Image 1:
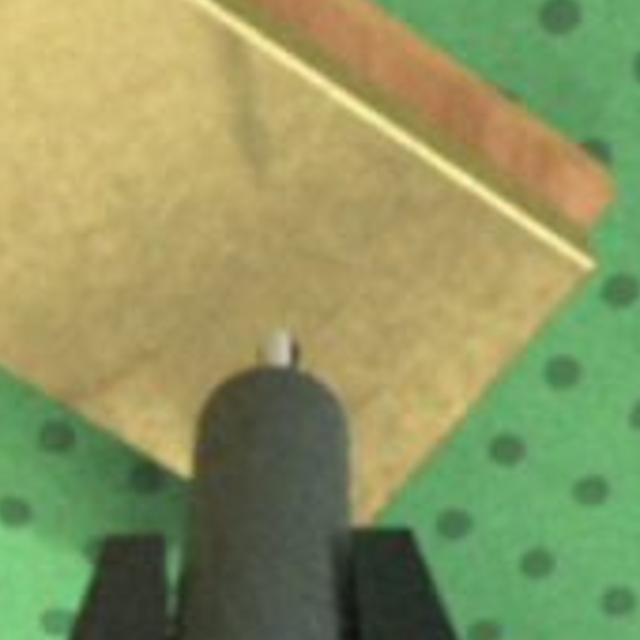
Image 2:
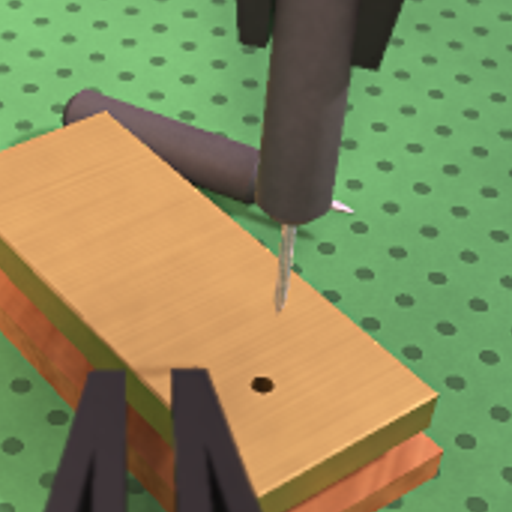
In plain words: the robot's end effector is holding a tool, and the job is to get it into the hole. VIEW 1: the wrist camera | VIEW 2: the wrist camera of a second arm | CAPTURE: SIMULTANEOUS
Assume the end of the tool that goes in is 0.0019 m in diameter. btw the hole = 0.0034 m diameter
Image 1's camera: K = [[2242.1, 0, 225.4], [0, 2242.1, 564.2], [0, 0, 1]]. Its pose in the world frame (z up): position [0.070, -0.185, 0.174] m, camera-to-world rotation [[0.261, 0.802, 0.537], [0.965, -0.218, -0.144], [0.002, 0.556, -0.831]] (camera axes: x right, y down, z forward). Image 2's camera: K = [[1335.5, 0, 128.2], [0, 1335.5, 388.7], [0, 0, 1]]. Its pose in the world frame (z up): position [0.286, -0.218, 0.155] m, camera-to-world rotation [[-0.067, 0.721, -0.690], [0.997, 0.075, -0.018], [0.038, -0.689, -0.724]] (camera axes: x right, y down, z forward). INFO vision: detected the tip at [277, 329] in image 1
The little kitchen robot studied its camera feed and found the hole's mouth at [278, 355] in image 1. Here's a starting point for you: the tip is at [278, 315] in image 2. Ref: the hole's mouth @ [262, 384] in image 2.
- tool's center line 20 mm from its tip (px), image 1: [272, 441]
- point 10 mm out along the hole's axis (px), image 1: [281, 419]
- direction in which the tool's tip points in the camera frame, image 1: [0.04, -0.47, 0.88]
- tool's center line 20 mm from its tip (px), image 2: [293, 194]
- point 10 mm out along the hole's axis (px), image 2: [270, 334]
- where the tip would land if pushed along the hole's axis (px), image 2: [271, 354]
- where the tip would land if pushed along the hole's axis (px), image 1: [275, 280]
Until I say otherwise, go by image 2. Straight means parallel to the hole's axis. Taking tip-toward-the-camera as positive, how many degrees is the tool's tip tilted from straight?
6.2 degrees
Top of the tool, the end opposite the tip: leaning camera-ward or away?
Away
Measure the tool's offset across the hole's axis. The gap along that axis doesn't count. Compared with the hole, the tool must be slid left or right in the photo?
Left
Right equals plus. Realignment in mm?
-0.6 mm
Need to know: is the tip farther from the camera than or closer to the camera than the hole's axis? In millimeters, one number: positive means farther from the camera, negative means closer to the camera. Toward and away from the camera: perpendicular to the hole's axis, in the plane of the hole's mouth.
6.5
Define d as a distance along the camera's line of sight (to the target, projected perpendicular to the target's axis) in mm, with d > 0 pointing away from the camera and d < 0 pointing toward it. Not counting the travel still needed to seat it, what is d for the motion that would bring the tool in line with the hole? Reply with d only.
-6.5
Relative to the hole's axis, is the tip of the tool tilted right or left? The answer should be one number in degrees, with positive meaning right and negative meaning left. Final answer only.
1.5
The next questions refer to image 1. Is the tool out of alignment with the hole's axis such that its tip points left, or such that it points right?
right
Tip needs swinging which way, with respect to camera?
Toward the camera.
